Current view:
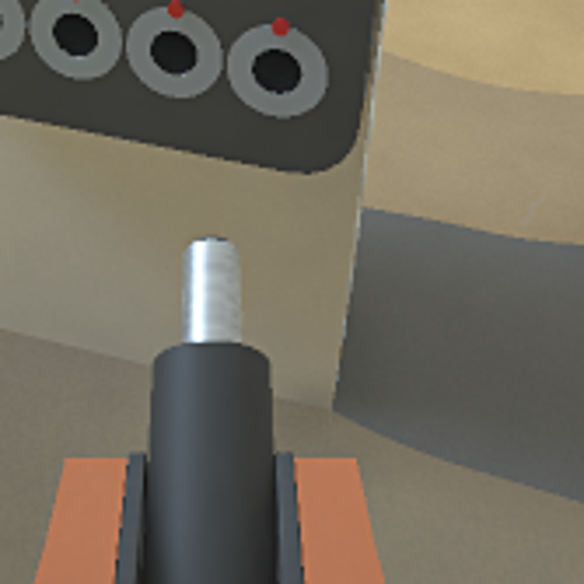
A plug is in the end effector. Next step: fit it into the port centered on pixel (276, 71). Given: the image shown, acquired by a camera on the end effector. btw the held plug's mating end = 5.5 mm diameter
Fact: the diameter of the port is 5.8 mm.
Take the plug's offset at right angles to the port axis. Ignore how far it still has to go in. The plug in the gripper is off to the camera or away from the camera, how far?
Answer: Away from the camera, 7 mm.
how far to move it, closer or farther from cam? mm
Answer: closer, 7 mm
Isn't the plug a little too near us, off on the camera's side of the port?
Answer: No
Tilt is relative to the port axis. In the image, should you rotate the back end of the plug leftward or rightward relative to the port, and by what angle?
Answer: Leftward, 18.6°
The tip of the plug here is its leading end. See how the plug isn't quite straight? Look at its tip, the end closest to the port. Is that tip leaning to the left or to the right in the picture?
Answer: Left
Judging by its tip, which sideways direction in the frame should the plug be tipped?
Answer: Right
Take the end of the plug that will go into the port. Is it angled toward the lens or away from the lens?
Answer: Toward the lens
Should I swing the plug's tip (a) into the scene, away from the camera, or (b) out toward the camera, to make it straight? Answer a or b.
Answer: a
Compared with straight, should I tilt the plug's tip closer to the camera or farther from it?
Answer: Farther from the camera.
